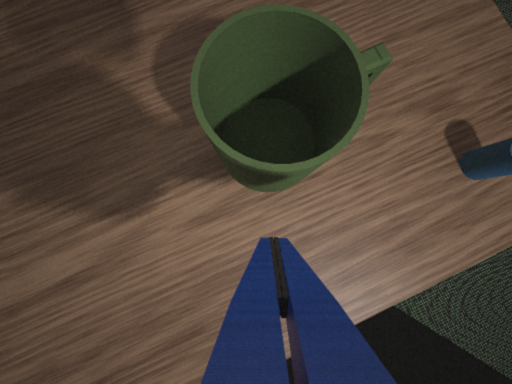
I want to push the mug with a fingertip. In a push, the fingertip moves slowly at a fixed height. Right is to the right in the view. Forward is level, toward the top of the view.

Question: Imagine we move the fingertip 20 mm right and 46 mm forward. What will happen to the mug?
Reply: It slides, and turns counterclockwise by about 5° (seen from above).

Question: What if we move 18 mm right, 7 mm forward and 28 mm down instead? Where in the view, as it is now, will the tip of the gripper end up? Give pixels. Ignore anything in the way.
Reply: (296, 227)

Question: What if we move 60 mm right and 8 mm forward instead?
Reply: (395, 228)

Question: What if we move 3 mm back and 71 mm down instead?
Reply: (264, 236)

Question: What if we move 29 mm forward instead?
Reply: (271, 184)

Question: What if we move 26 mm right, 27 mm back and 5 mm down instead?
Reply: (326, 301)

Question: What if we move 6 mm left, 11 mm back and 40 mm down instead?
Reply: (258, 254)

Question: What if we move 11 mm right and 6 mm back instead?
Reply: (295, 257)

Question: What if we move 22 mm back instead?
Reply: (273, 292)
